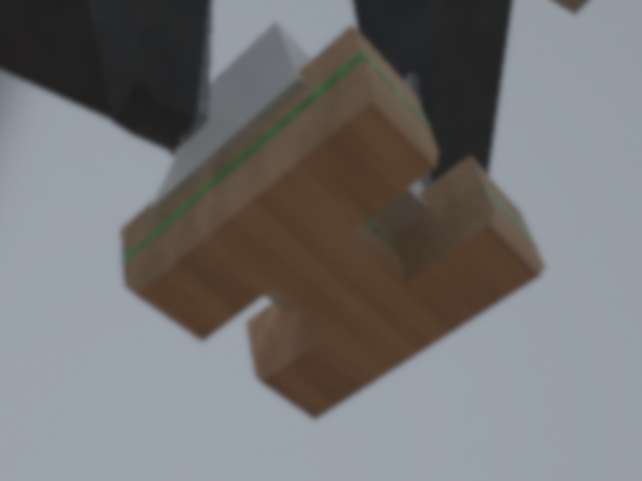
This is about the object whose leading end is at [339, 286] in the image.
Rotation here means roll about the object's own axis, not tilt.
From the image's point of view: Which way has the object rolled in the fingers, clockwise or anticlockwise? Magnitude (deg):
18° clockwise
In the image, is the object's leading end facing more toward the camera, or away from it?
Toward
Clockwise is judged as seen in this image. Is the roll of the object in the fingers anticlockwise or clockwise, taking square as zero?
Clockwise
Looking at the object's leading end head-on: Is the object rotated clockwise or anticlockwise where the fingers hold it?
Clockwise
